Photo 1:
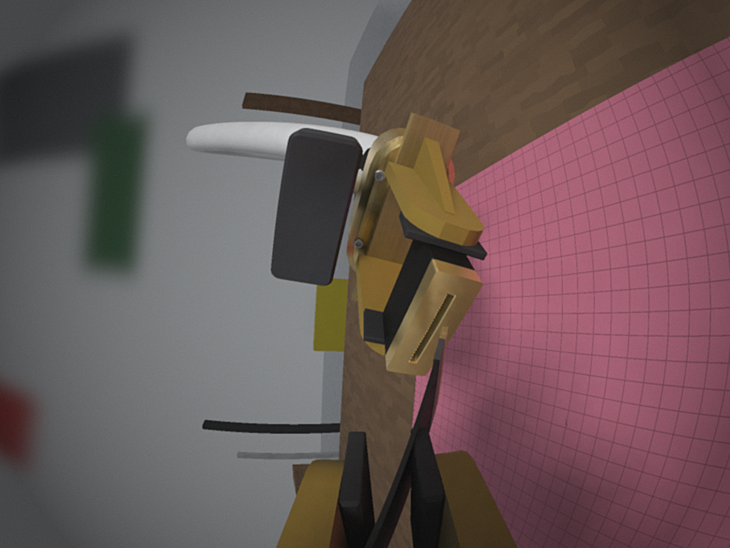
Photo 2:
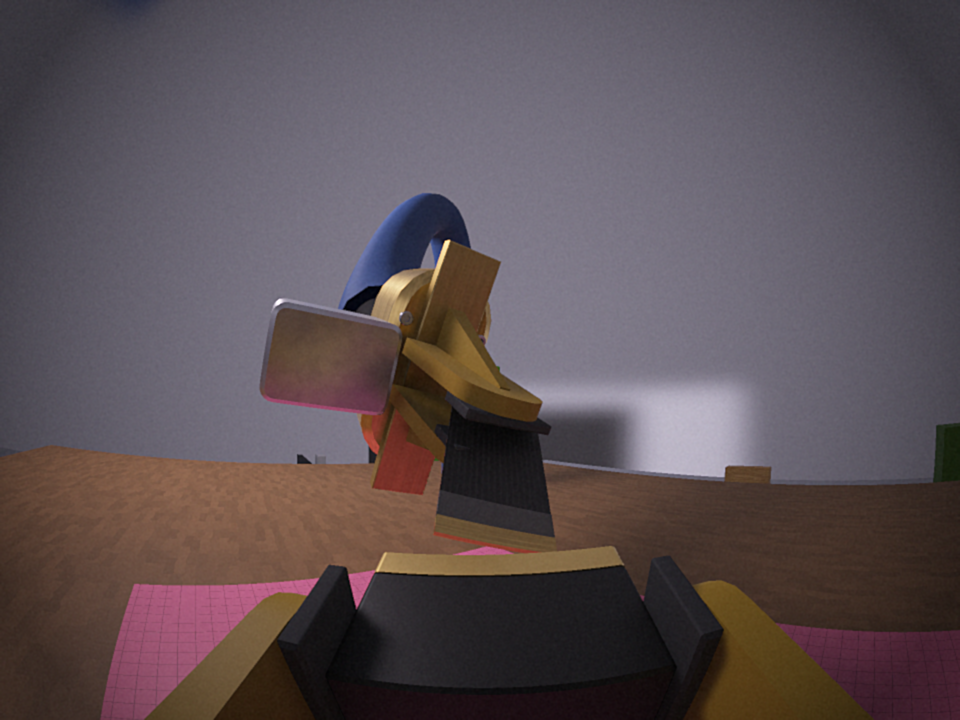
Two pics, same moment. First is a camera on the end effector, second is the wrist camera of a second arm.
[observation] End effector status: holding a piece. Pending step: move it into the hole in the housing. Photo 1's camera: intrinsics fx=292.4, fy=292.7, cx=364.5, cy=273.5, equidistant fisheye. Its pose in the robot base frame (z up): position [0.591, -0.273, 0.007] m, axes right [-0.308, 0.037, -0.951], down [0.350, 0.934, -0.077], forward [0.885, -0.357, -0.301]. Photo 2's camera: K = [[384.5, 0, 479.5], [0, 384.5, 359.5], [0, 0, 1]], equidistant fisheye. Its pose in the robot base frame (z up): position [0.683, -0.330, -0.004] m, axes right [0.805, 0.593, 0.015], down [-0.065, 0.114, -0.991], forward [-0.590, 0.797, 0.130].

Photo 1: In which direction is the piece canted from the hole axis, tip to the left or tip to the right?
right

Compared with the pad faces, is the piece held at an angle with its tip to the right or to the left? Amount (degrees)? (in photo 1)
21.0 degrees right

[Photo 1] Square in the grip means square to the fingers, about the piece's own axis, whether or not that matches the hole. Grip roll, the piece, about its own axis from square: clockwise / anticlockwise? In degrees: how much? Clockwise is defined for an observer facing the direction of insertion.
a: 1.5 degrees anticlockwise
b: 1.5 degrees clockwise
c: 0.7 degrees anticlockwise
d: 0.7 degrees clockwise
b

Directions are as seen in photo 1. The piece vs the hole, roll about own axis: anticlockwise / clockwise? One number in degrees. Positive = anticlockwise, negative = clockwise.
20.9

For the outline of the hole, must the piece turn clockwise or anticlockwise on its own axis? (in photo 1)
clockwise

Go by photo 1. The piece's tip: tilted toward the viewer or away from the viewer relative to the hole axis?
away

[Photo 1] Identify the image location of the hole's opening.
[430, 332]

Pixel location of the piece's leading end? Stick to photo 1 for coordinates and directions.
[440, 368]

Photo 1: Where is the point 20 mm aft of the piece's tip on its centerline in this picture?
[418, 443]

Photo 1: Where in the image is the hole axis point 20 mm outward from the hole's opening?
[446, 399]

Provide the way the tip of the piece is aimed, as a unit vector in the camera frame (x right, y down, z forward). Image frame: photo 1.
[0.37, -0.41, 0.83]

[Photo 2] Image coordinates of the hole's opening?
[499, 587]

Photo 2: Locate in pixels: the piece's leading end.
[497, 546]

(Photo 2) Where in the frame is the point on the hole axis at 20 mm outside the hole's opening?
[498, 524]

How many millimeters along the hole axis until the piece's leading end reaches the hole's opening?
12.0 mm

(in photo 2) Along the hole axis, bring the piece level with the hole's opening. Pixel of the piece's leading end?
[498, 587]

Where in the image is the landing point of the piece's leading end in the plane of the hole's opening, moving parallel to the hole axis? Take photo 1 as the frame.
[431, 331]

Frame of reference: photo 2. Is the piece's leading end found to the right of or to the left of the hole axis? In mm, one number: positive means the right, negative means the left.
-0.2
